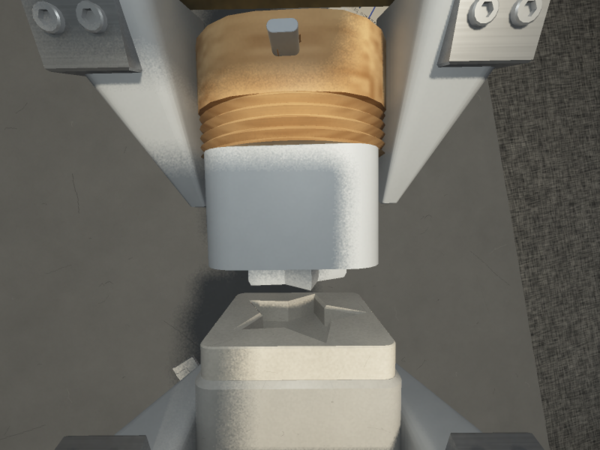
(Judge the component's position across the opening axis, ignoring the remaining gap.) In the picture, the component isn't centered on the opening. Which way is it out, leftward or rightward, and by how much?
Leftward, 0.7 mm
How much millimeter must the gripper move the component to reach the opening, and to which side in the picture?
0.7 mm to the right
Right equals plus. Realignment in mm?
0.7 mm
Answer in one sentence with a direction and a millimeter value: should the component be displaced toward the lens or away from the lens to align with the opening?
It should be displaced 2.5 mm toward the lens.
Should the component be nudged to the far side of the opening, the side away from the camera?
No
